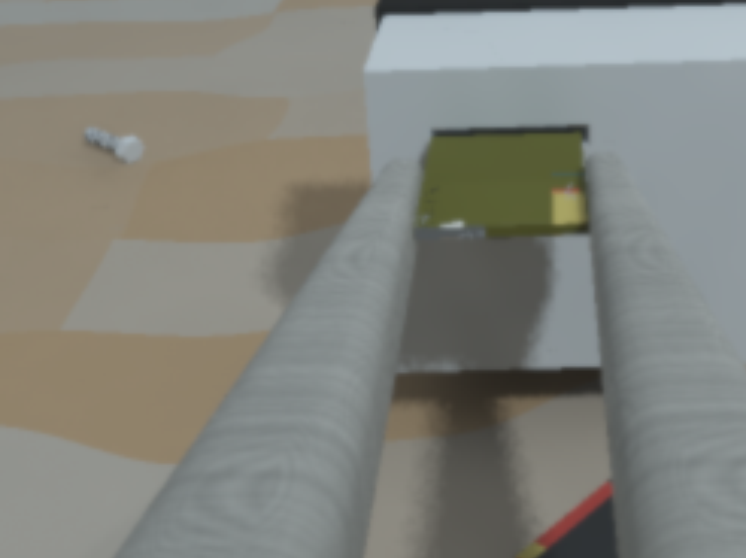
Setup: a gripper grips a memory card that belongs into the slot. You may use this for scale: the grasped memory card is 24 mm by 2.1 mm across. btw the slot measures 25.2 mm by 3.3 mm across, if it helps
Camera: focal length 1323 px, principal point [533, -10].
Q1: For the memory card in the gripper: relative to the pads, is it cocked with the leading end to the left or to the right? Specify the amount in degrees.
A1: 0 degrees
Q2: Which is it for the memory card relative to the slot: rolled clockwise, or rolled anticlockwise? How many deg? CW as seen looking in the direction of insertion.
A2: 0 degrees
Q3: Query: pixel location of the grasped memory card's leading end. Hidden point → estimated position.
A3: [506, 140]
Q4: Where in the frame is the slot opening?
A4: [509, 137]
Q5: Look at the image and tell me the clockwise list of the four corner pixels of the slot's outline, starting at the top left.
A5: [431, 130], [587, 125], [588, 144], [432, 149]
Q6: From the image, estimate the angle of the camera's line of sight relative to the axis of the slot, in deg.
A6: 23 degrees
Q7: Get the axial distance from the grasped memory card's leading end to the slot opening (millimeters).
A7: 1.2 mm
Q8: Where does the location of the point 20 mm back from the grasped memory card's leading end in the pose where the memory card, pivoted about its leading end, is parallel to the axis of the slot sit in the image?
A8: [503, 193]
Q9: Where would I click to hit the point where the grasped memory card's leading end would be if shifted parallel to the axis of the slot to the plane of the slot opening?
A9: [506, 137]
